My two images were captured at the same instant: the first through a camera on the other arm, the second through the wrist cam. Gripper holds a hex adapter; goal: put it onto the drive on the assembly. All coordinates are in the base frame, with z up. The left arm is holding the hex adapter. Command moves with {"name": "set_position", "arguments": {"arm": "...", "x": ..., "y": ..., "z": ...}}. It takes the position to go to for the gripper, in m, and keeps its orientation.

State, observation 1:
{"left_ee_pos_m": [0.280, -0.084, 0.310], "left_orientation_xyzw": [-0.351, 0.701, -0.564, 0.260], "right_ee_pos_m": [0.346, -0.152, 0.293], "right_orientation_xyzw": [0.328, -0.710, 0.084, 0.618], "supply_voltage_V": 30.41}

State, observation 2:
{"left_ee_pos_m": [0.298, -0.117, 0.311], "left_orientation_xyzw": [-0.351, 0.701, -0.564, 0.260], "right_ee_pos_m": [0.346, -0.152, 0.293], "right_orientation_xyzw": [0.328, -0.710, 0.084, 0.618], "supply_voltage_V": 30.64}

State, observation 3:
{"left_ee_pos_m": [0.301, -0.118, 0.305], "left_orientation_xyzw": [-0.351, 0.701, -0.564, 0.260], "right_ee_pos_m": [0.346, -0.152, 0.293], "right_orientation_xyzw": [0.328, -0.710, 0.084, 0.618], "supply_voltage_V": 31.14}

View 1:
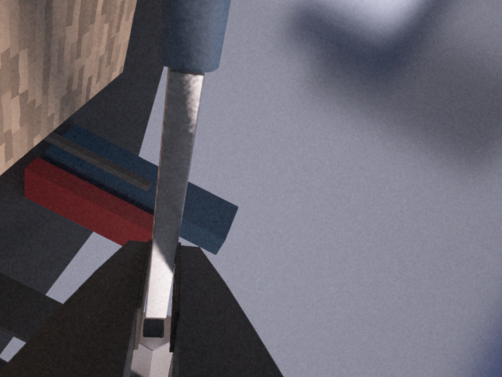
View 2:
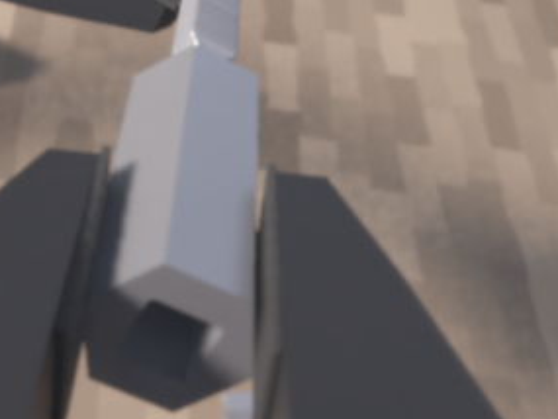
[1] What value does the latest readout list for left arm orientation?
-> [-0.351, 0.701, -0.564, 0.260]

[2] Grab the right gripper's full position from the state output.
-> [0.346, -0.152, 0.293]

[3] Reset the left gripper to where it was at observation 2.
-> {"name": "set_position", "arguments": {"arm": "left", "x": 0.298, "y": -0.117, "z": 0.311}}
